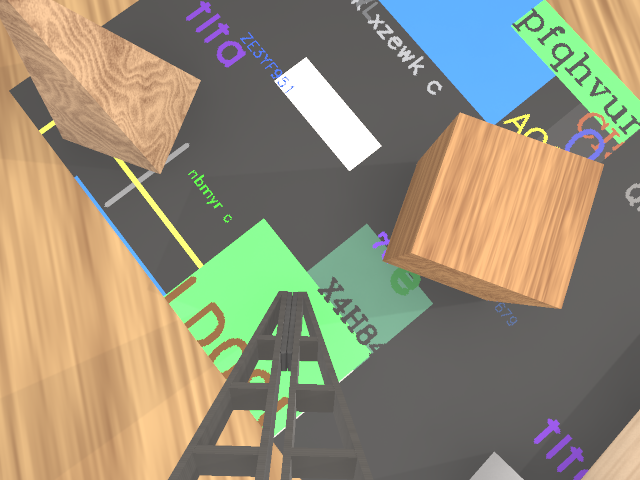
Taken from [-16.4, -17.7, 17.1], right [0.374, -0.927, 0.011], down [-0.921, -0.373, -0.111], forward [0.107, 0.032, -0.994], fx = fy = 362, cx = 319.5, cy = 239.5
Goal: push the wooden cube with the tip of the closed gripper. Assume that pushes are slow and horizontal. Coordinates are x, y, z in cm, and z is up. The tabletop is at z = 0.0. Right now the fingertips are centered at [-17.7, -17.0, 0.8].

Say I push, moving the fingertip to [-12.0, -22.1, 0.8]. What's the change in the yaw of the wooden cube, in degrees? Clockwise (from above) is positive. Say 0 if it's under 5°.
0
